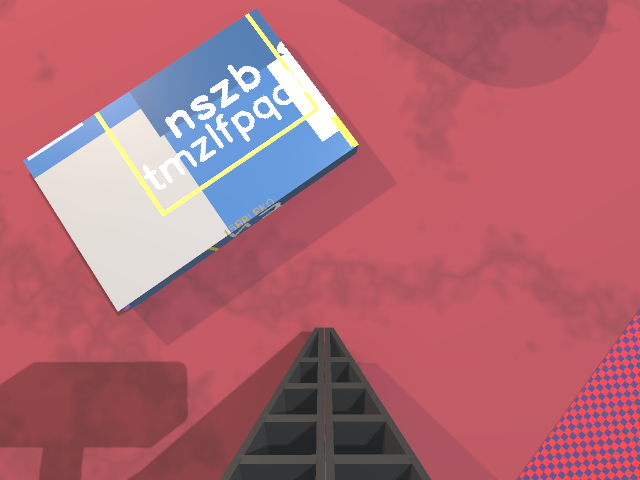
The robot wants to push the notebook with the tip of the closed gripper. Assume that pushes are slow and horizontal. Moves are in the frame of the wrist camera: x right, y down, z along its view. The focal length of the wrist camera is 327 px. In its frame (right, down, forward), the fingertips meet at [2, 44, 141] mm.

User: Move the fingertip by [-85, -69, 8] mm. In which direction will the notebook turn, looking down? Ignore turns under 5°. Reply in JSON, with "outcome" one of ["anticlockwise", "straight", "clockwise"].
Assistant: {"outcome": "clockwise"}

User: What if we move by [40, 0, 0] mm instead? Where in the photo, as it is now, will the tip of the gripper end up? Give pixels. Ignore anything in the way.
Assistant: [417, 342]

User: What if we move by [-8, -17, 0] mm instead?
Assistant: [305, 303]
